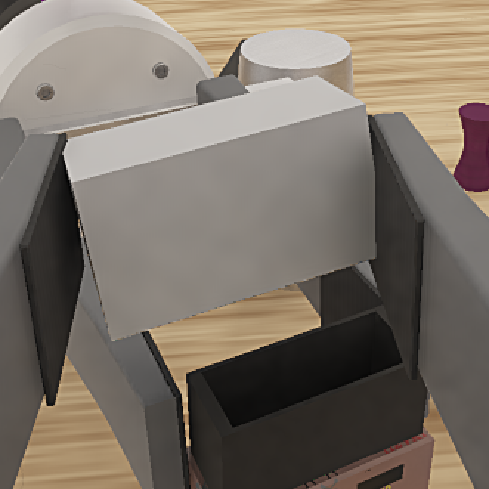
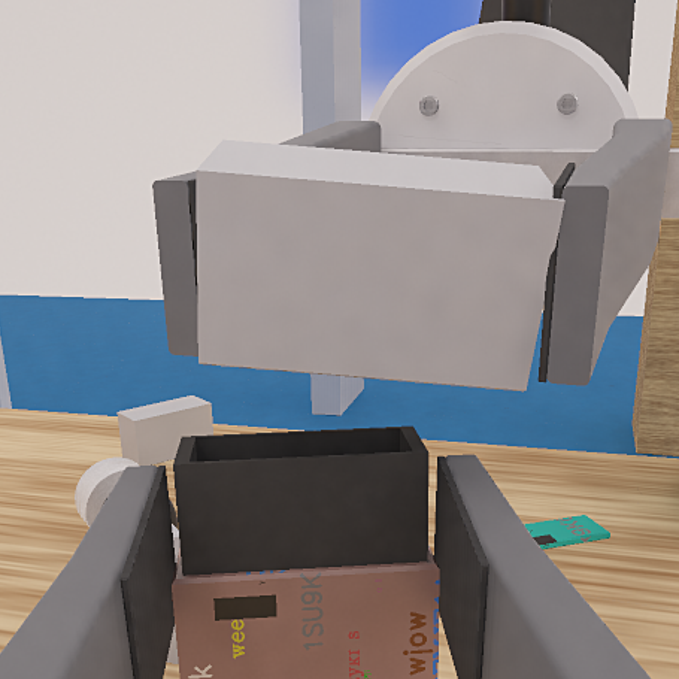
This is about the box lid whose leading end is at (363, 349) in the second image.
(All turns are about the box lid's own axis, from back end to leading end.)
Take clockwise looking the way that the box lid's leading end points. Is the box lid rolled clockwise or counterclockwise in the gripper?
counterclockwise
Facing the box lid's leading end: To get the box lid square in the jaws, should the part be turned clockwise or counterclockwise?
counterclockwise
